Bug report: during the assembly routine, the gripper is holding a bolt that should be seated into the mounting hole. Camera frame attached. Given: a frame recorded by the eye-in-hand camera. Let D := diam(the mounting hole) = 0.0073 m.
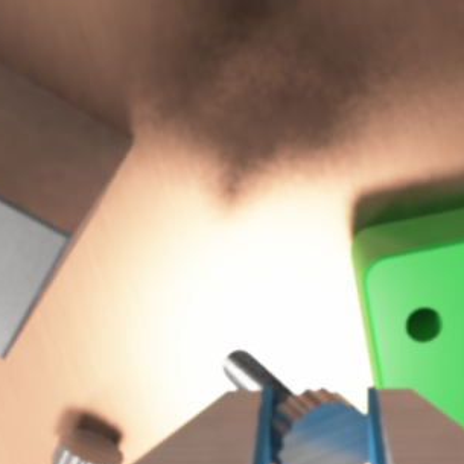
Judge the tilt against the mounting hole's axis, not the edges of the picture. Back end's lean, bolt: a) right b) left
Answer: a
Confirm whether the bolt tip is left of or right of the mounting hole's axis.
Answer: left
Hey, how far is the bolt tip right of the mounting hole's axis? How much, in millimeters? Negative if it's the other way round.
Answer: -34.0
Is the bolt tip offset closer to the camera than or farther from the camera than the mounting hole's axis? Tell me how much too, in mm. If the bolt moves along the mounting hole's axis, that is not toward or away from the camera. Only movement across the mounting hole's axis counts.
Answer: closer, 11.0 mm
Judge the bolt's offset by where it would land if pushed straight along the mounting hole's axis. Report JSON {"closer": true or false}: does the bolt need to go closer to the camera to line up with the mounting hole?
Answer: {"closer": false}
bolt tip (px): x=237, y=364
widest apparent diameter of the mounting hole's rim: 38 px
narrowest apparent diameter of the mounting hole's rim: 35 px
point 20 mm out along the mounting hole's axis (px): x=444, y=363
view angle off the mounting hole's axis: 22 degrees
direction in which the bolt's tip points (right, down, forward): [-0.42, -0.31, 0.85]
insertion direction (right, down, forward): [-0.08, -0.34, 0.94]
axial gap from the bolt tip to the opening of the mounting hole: 22.2 mm
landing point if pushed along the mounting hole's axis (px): x=237, y=321
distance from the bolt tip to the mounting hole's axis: 35.8 mm
